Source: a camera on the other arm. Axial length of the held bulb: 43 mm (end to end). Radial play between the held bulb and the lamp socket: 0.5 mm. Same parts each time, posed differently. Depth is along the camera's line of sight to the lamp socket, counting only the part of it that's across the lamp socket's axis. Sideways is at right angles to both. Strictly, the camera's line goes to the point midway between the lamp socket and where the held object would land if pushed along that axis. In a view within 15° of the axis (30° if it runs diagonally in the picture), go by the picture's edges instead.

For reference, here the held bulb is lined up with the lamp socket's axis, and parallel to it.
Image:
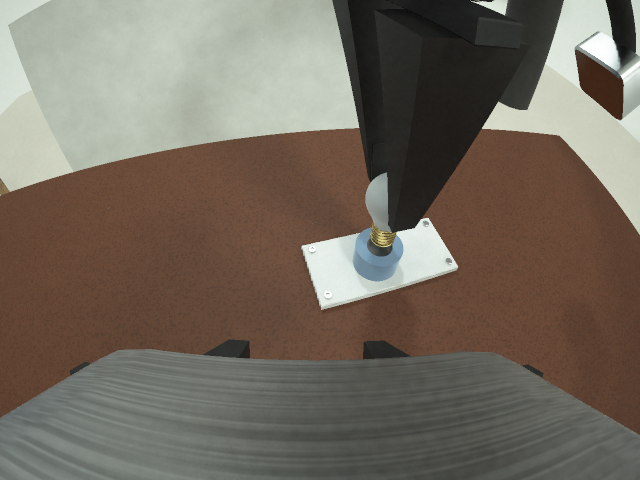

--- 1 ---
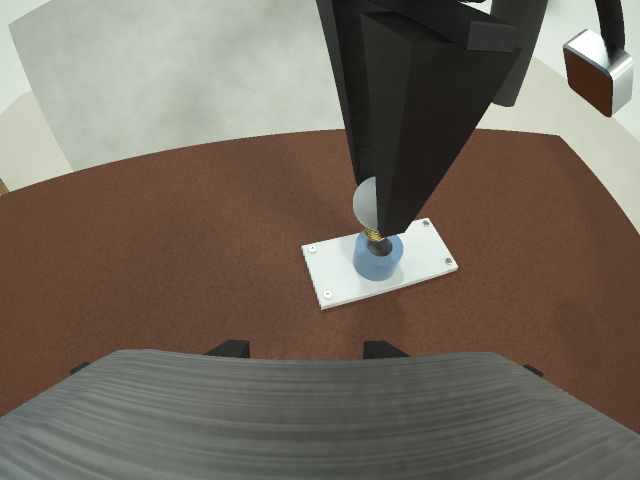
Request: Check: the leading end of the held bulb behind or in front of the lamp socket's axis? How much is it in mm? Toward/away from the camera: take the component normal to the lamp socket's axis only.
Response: Behind, 3.7 mm
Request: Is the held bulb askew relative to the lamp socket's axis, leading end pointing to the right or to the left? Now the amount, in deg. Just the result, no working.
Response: Right, 1°
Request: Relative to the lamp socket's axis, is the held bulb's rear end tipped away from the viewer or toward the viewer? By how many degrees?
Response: Toward, 15°
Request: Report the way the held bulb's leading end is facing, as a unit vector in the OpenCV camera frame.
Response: [0.09, 0.40, 0.91]

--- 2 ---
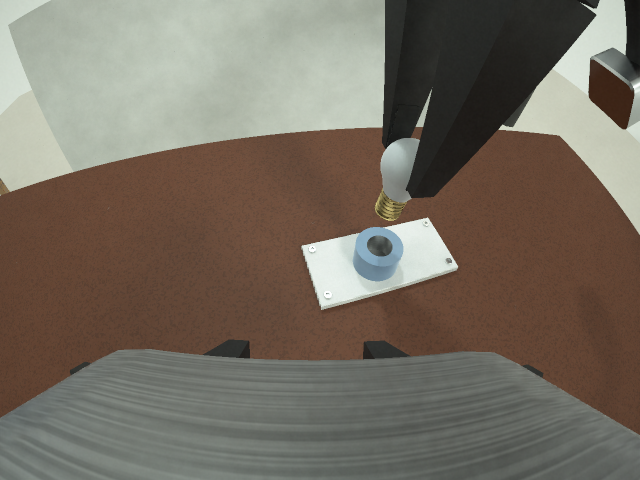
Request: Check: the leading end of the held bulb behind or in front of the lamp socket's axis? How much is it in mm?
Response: Behind, 2.7 mm
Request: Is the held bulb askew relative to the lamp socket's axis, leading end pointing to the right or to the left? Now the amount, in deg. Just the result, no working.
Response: Left, 10°
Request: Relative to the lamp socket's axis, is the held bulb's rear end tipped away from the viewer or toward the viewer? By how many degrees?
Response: Away, 4°
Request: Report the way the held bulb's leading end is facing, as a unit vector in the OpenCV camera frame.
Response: [-0.20, 0.61, 0.77]

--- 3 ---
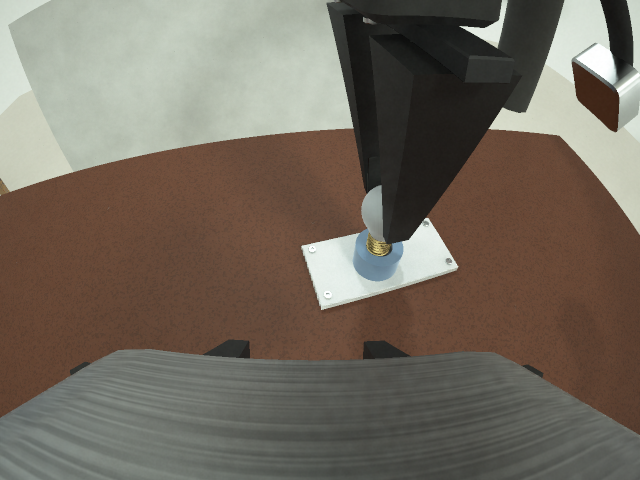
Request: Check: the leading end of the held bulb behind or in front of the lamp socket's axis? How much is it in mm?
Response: In front, 1.2 mm
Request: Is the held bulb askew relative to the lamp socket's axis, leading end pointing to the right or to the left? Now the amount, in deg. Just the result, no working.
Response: 0°
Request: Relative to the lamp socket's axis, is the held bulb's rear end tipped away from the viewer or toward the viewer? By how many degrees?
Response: Toward, 1°
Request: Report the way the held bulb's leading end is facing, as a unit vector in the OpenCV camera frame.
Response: [-0.02, 0.60, 0.80]

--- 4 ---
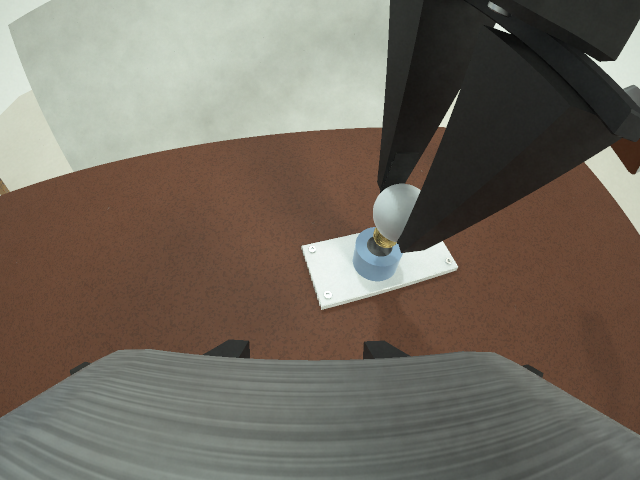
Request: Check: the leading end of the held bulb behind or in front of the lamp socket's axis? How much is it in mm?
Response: In front, 3.2 mm
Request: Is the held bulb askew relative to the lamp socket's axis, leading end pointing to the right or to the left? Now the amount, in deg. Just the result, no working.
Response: Left, 8°
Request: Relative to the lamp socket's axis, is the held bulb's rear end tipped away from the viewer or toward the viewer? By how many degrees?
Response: Toward, 17°
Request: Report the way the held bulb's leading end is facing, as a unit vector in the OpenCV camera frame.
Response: [-0.06, 0.33, 0.94]

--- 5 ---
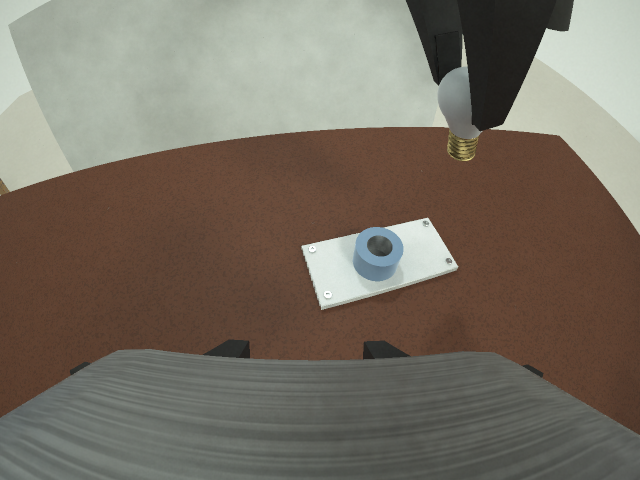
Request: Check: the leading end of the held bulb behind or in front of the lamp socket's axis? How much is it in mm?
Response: Behind, 20.5 mm
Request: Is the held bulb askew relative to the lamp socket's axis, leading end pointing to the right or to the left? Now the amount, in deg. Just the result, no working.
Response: Right, 9°
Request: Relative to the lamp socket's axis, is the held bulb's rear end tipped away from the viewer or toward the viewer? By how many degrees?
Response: Toward, 10°
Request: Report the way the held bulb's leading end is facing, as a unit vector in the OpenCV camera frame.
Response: [0.20, 0.52, 0.83]

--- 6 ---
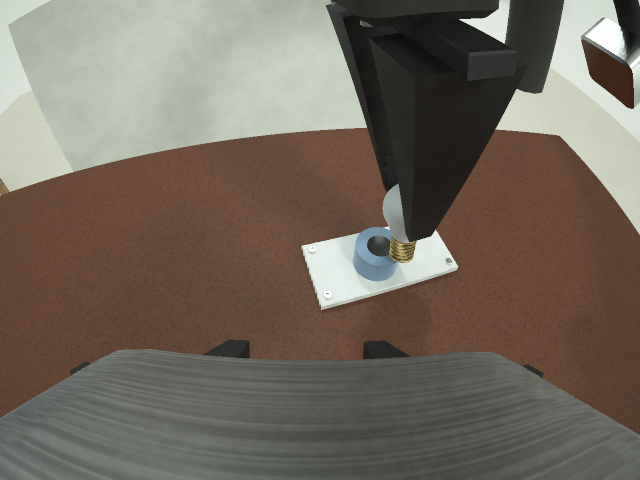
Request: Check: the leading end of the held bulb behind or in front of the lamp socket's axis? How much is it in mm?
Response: In front, 4.7 mm
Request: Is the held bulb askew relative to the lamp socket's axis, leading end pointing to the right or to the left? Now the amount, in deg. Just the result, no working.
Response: Right, 8°
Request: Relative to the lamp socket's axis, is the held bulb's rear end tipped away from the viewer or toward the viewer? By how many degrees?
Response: Away, 13°
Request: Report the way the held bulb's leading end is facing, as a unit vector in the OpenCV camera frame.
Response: [0.02, 0.79, 0.61]
